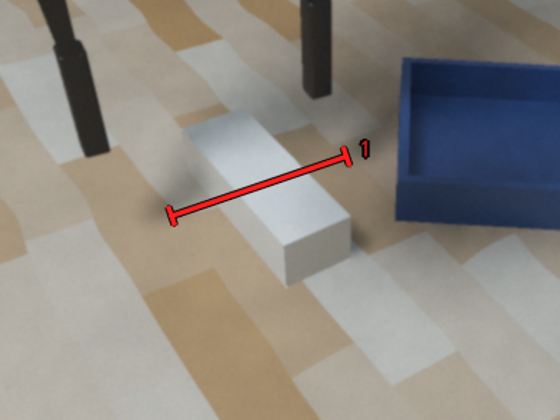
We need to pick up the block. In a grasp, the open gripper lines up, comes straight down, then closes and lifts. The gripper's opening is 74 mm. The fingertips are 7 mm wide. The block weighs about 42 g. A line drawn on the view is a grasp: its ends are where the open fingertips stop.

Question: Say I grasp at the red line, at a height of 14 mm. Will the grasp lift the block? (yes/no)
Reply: yes
